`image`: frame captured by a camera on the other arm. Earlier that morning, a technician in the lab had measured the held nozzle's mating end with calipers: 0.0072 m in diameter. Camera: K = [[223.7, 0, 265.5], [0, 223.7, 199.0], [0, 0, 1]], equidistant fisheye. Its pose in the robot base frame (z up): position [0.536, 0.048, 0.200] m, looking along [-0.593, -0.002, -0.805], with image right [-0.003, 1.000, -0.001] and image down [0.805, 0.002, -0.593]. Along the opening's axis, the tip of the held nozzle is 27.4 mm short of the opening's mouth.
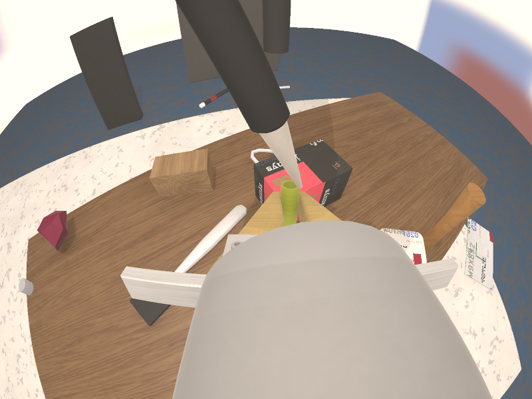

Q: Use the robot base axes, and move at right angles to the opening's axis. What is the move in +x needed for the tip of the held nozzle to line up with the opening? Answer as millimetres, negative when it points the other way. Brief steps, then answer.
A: Move right ≈ -3.6 mm, along [0.13, 0.99, 0.05]
Move away from the camera ≈ 47.3 mm, along [-0.93, 0.14, -0.33]
x: -3.6 × 0.13 + 47.3 × -0.93 = -44.5 mm
=> -44.5

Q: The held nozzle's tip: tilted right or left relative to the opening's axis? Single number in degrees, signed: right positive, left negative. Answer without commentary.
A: 20

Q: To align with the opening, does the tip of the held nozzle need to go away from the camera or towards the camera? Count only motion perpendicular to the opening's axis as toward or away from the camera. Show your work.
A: Tip at (300, 186), opening at (290, 184)
Gap along the axis ≈ 27.4 mm
Pushed straight in, it lands at (293, 250)
Its miss has a component of 63.8 px towards the camera
Scale that way ≈ 1.35 px/mm
Offset = 63.8 / 1.35 = 47.3 mm
=> Away

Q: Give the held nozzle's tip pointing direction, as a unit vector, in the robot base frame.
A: [0.04, 0.38, -0.92]

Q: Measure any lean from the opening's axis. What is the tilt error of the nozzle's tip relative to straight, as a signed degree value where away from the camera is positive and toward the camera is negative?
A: +20°

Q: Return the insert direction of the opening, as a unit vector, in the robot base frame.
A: [0.33, 0.00, -0.94]

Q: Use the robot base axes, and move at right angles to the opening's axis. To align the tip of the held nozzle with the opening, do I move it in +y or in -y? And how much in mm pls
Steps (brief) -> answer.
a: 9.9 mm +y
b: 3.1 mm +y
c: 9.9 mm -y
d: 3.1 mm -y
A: Move right ≈ -3.6 mm, along [0.13, 0.99, 0.05]
Move away from the camera ≈ 47.3 mm, along [-0.93, 0.14, -0.33]
y: -3.6 × 0.99 + 47.3 × 0.14 = 3.1 mm
=> b
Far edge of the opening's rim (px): (291, 181)
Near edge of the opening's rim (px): (290, 188)
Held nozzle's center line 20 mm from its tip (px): (276, 133)
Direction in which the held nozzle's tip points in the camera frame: [0.38, 0.58, 0.72]
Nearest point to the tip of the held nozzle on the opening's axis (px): (293, 136)
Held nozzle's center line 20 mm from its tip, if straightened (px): (305, 119)
